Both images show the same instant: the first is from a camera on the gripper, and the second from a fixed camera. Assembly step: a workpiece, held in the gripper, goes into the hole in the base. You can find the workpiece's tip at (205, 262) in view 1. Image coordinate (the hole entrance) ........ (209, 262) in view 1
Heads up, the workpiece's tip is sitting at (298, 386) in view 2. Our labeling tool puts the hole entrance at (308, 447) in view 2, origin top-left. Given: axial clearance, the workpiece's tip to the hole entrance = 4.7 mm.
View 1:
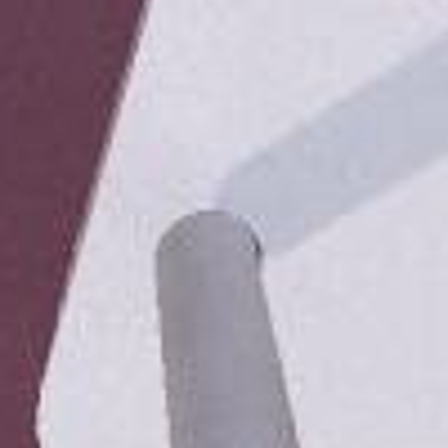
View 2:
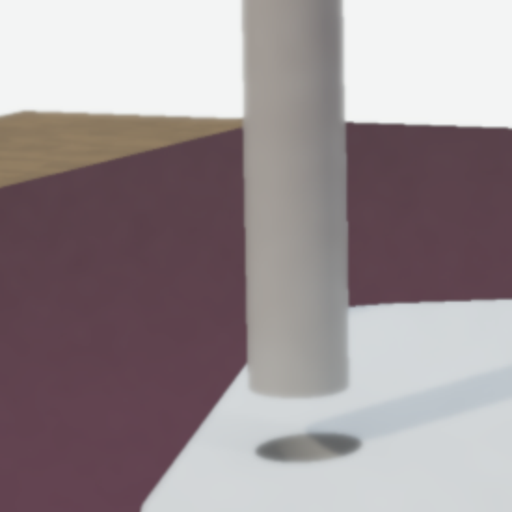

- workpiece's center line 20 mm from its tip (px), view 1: (218, 344)
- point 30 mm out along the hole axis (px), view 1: (204, 389)
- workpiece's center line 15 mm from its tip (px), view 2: (295, 201)
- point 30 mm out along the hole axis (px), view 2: (280, 74)
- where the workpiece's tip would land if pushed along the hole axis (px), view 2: (302, 443)
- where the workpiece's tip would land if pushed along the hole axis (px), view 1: (206, 245)
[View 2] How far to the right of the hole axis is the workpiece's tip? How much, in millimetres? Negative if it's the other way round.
-0.4
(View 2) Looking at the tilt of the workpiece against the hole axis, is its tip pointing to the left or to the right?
left
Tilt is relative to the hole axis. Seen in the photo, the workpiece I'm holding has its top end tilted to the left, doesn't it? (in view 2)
No
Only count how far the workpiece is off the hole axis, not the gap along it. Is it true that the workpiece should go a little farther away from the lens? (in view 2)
No
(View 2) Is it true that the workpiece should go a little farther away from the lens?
No
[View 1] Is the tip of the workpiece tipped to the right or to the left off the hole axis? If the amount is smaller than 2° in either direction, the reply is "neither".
left
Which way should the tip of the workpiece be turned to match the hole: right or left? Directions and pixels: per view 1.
Right
